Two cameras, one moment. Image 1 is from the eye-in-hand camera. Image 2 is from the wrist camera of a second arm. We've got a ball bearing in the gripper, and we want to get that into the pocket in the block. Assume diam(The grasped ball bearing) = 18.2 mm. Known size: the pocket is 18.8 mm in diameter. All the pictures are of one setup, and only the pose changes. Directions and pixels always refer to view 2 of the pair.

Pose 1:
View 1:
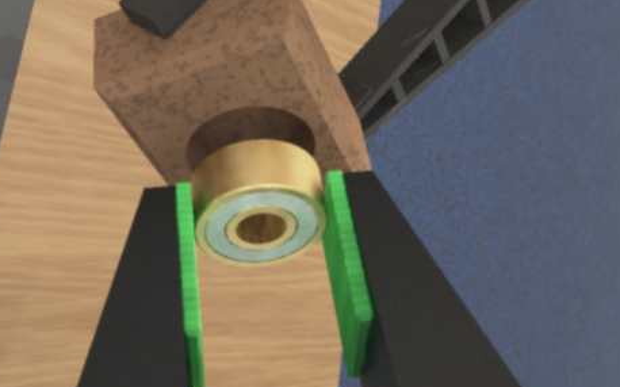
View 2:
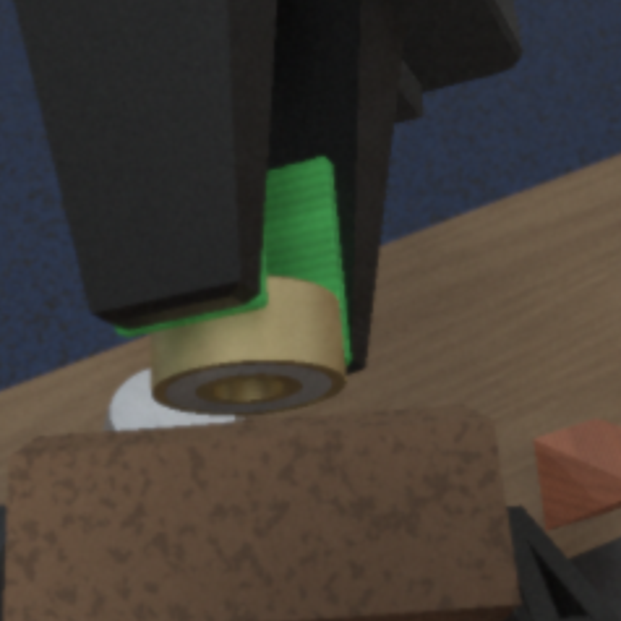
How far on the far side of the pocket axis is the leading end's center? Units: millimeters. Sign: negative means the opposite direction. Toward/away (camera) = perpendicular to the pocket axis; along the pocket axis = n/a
0.0

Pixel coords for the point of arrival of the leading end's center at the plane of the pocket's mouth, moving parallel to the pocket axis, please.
[252, 453]

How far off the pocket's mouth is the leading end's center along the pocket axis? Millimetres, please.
5.9 mm

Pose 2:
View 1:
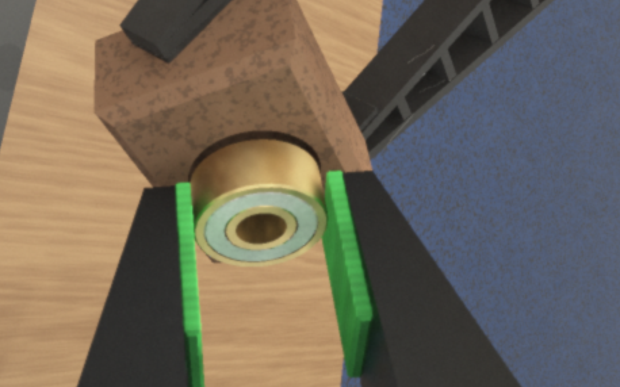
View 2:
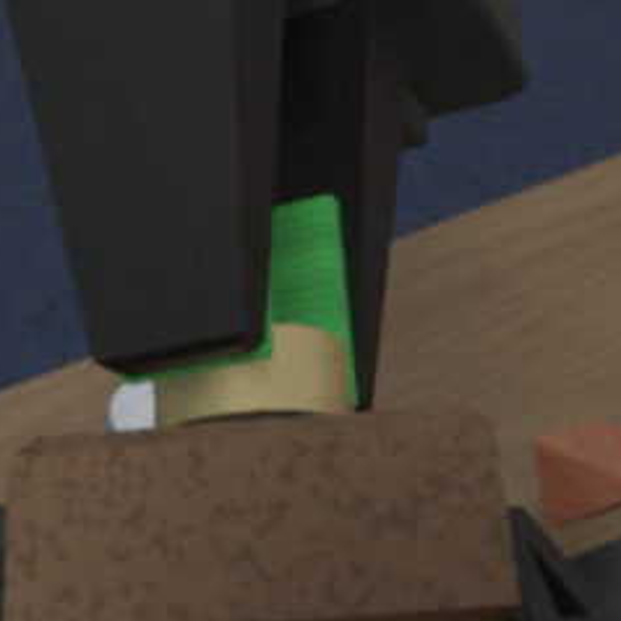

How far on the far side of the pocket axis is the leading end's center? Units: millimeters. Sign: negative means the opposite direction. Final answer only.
0.1

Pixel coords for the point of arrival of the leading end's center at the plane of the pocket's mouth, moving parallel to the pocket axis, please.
[255, 453]

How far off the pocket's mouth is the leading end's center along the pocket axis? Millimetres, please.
1.5 mm

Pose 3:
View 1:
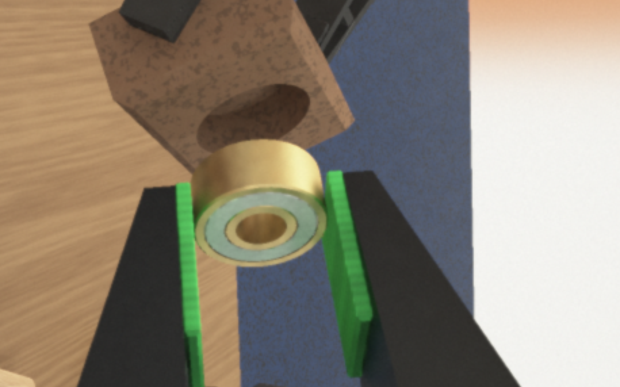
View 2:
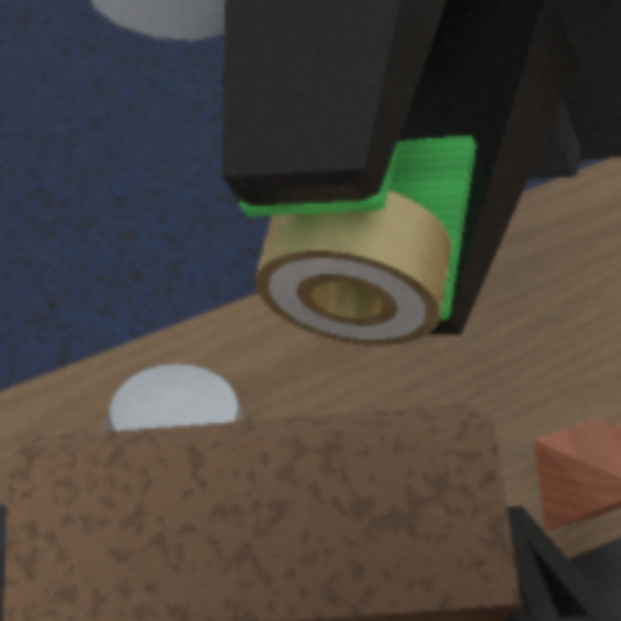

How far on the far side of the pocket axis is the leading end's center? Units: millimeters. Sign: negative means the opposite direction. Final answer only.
1.9

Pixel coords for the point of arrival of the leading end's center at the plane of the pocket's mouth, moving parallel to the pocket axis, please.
[361, 450]

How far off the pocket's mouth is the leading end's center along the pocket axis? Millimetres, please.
14.5 mm

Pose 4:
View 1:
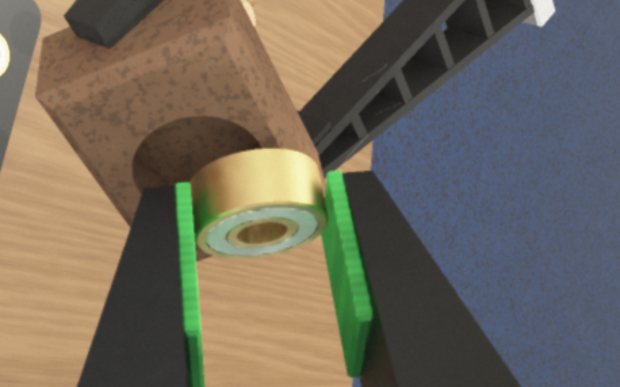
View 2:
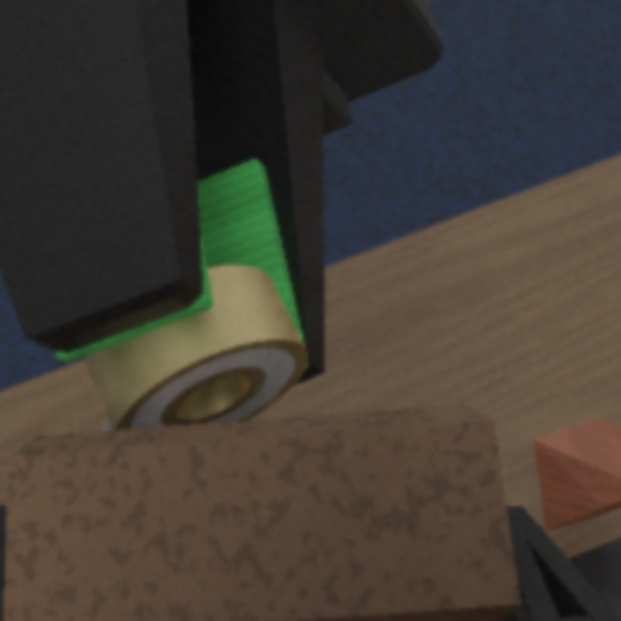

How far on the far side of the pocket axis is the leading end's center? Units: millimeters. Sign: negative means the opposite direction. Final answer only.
-6.7

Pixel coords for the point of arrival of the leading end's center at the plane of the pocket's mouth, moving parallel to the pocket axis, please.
[215, 437]

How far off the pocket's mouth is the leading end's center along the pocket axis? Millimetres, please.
3.4 mm
